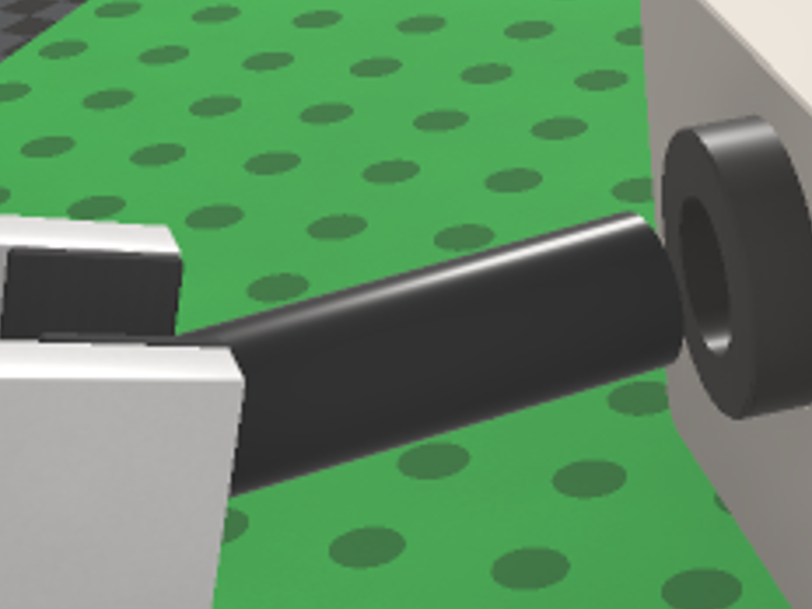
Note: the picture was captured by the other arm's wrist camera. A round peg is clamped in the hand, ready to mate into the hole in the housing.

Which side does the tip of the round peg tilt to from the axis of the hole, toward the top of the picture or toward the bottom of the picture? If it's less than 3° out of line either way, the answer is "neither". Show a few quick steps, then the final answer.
Tip at x=644, y=288
30 mm back along its center line: x=361, y=370
If it were straight, that would be at x=343, y=346
The difference has a component of 26.8 px toward the bottom of the picture
At about 10.61 px/mm, that's 26.8 / 10.61 = 2.5 mm
Its rear end leans asin(2.5 / 30) = 5° that way, so its tip points toward the top of the picture
Answer: Up
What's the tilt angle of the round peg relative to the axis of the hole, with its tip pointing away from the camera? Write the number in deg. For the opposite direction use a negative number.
11
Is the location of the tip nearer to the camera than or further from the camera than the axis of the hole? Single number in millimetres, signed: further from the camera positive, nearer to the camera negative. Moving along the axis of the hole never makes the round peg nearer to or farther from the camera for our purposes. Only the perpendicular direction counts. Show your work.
Tip at x=644, y=288, hole at x=704, y=274
Gap along the axis ≈ 5.7 mm
Pushed straight in, it lands at x=700, y=278
Its miss has a component of 4.6 px further from the camera
Scale that way ≈ 2.57 px/mm
Offset = 4.6 / 2.57 = 1.8 mm
Answer: 1.8
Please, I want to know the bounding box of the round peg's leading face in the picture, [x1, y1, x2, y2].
[607, 211, 684, 366]
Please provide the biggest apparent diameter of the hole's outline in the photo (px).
163 px
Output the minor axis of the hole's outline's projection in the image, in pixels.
41 px
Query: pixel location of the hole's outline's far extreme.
x=684, y=278
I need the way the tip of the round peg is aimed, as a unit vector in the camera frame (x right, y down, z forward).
[0.90, -0.26, 0.36]
